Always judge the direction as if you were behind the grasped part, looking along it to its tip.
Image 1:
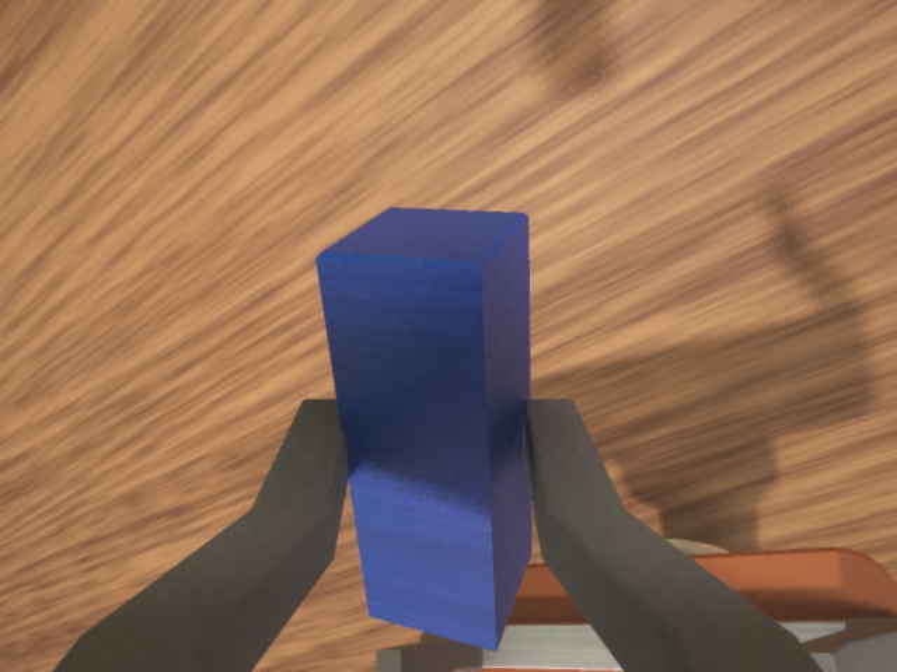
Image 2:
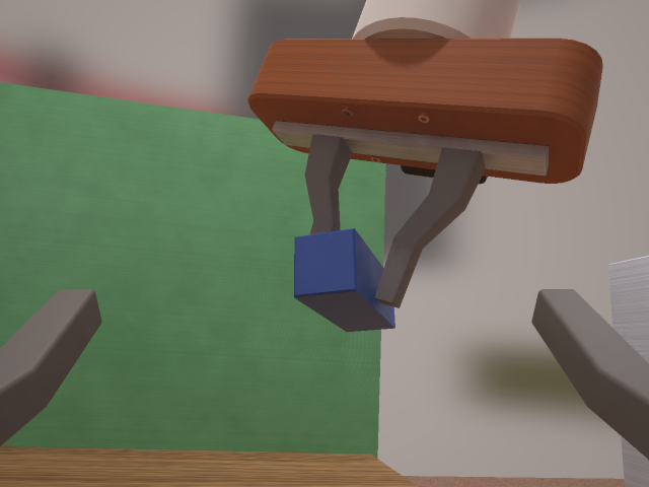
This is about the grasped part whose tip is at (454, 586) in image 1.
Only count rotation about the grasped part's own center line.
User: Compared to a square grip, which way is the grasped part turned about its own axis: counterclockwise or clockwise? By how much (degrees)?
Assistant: 21° clockwise

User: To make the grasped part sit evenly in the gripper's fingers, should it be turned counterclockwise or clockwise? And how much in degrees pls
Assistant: 21° counterclockwise

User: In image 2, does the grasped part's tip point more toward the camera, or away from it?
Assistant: toward
